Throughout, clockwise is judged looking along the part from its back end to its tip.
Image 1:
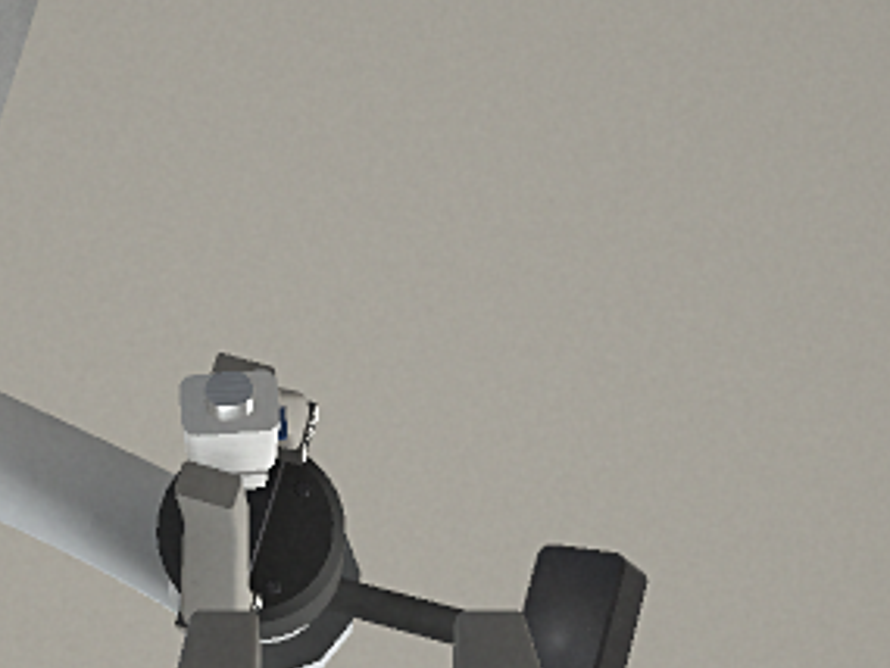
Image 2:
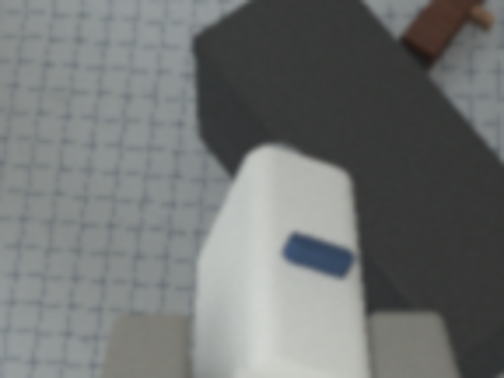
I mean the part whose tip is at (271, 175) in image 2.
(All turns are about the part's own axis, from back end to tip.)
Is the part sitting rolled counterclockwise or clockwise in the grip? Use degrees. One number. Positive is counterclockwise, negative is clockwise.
-22
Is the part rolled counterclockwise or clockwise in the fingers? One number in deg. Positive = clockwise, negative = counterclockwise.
22
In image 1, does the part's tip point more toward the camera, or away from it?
Toward
